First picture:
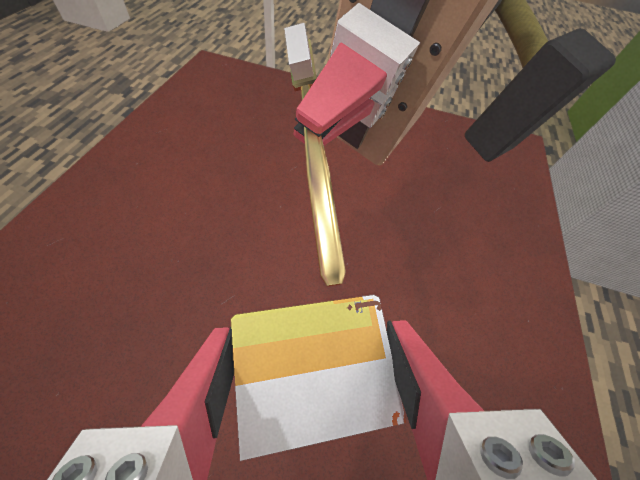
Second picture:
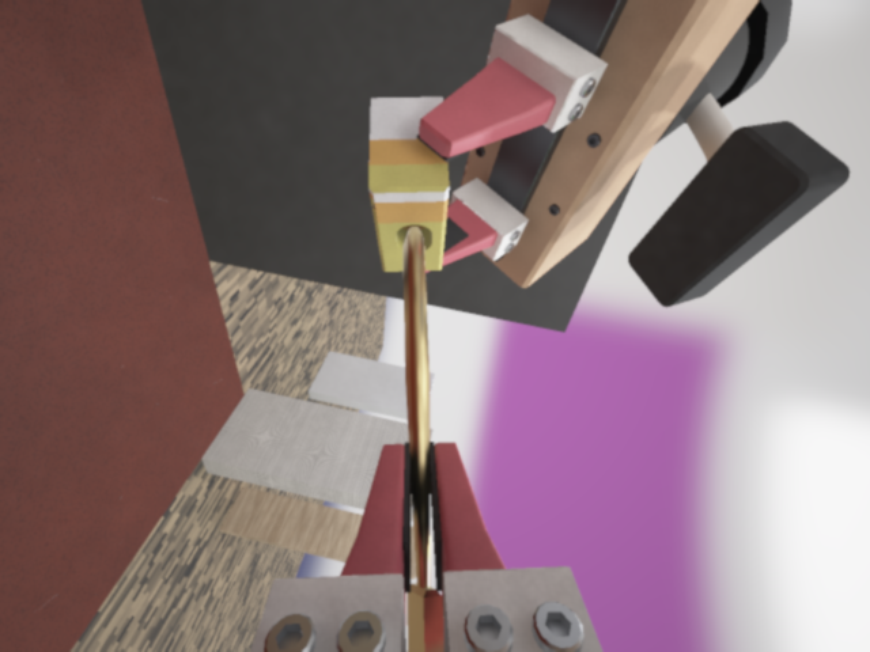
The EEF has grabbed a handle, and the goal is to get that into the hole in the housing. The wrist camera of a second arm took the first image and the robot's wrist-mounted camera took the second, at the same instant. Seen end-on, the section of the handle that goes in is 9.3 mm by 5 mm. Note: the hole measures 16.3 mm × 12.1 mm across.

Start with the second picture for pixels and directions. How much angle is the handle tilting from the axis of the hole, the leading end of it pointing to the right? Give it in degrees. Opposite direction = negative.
-0.1
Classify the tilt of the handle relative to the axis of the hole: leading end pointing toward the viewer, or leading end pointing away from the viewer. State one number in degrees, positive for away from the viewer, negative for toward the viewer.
1.6
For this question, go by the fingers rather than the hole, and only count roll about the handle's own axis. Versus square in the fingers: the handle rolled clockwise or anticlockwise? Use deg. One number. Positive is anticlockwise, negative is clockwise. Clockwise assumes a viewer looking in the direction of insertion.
-18.4
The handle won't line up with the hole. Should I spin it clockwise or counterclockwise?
Spin it 18.4° counterclockwise.
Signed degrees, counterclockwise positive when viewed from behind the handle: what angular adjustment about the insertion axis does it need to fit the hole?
+18.4
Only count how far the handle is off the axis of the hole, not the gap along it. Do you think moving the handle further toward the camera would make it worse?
Yes
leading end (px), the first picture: (334, 285)
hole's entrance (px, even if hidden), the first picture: (301, 307)
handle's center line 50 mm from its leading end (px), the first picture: (316, 163)
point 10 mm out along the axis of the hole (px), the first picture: (297, 279)
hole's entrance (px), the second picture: (414, 239)
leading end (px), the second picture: (413, 232)
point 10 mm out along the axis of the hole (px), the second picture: (415, 265)
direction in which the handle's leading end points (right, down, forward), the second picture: [-0.04, -0.91, 0.42]
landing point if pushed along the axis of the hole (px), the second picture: (412, 215)
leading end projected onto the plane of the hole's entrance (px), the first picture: (337, 302)
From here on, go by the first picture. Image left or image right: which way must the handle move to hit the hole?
Image left
